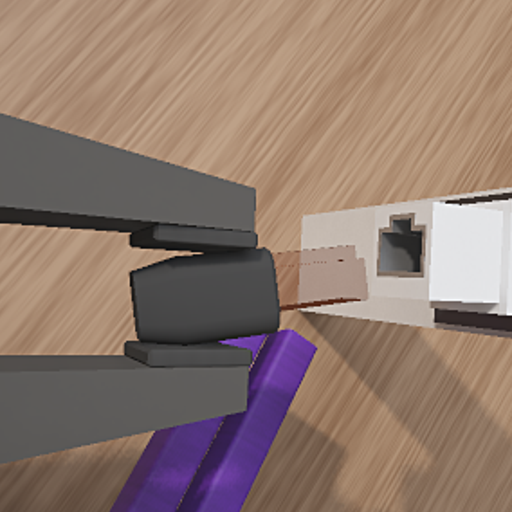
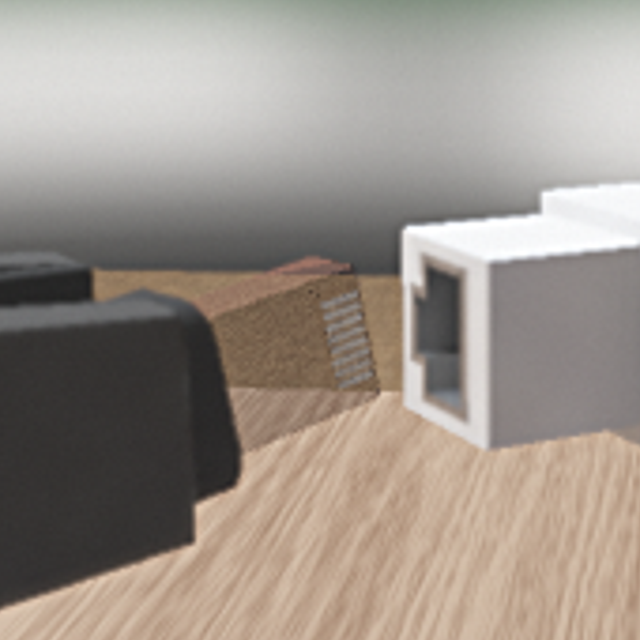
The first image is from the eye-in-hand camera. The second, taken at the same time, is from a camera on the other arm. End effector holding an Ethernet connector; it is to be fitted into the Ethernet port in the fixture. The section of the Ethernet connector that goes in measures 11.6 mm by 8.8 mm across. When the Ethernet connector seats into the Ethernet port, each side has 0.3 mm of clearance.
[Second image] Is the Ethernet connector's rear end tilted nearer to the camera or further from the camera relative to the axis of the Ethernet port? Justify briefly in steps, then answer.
If it were straight, the Ethernet connector would be seen about 67° from end-on
It's seen about 61° from end-on
Its rear end leans 67 - 61 = 6° nearer to the camera, so its leading end points further from the camera
Answer: nearer

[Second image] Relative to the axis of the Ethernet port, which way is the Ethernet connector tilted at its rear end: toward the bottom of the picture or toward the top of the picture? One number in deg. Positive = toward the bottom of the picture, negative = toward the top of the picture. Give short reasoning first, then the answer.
Leading end at (347, 325)
10 mm back along its center line: (245, 365)
If it were straight, that would be at (234, 339)
The difference has a component of 26.6 px toward the bottom of the picture
At about 12.34 px/mm, that's 26.6 / 12.34 = 2.2 mm
Its rear end leans asin(2.2 / 10) = 13° that way, so its leading end points toward the top of the picture
Answer: 13

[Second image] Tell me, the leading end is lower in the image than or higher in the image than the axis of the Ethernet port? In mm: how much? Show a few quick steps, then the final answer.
Leading end at (347, 325), Ethernet port at (444, 336)
Gap along the axis ≈ 11.8 mm
Pushed straight in, it lands at (471, 310)
Its miss has a component of 21.9 px toward the top of the picture
Scale that way ≈ 11.25 px/mm
Offset = 21.9 / 11.25 = 1.9 mm
Answer: higher, 1.9 mm

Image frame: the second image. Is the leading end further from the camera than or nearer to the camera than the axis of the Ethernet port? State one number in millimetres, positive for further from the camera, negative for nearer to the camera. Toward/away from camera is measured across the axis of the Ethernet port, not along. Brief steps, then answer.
The second image: leading end at (347, 325), Ethernet port at (444, 336)
The first image: leading end at (353, 278), Ethernet port at (400, 251)
Let g be the gap along the axis, d the offset away from the second image's camera, and s the offset downward in the second image
s ≈ -1.9 mm
In the second image it looks 7.9 mm out along the axis: 0.9 g + 0.44 d = 7.9
In the first image it looks 5.1 mm across the axis (down is positive): -0.95 d + 0.32 s = 5.1
Solving: g = 11.7 mm, d = -6.0 mm
Answer: -6.0
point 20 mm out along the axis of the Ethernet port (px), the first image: (301, 243)
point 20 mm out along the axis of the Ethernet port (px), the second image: (232, 363)
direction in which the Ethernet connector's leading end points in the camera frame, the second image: [0.74, -0.28, 0.61]
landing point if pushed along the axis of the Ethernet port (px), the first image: (410, 281)
